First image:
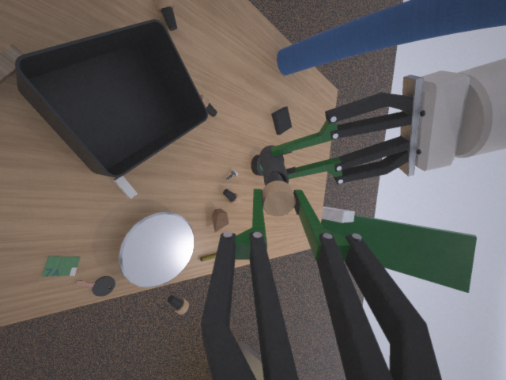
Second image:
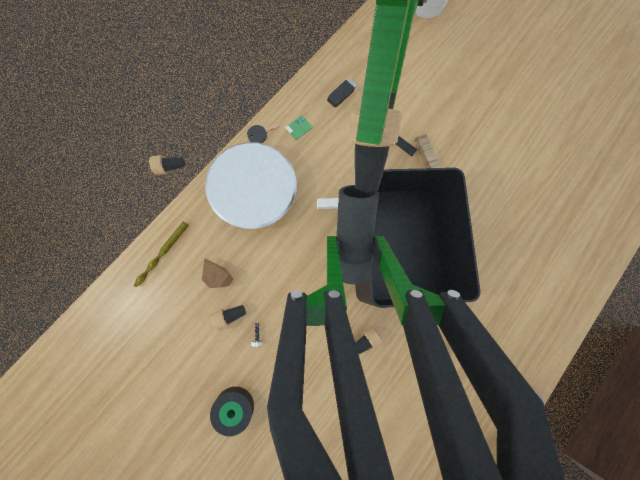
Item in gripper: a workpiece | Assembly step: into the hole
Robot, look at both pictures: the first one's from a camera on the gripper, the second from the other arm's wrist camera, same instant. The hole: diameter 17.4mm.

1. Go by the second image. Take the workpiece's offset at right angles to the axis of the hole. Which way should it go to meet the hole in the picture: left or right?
Left
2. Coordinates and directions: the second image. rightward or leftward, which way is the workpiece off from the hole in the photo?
rightward
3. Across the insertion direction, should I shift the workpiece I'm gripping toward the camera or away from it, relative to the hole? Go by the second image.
I should shift it toward the camera.
